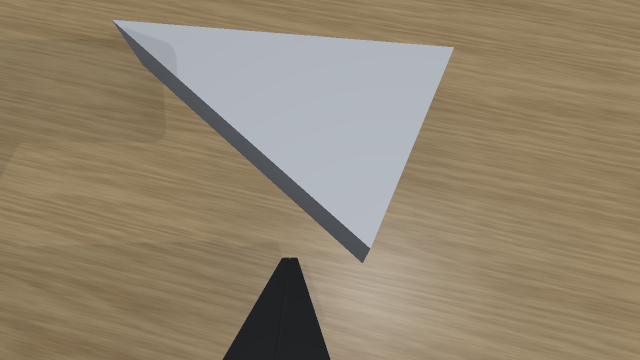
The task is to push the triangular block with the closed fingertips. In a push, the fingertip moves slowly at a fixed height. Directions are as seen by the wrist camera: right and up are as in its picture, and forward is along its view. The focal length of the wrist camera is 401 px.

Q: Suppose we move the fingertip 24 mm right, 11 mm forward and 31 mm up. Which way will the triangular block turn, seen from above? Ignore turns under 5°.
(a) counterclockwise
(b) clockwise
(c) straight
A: a

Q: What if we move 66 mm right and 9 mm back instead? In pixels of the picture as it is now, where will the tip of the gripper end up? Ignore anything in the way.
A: [524, 271]
